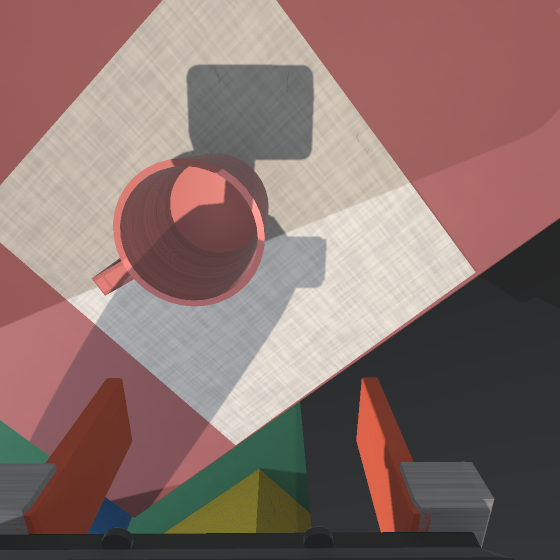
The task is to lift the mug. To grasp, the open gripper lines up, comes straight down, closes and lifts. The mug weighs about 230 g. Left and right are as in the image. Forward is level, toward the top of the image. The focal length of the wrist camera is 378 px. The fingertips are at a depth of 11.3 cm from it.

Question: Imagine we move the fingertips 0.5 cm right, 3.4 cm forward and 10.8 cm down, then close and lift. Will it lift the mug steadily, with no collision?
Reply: Yes.
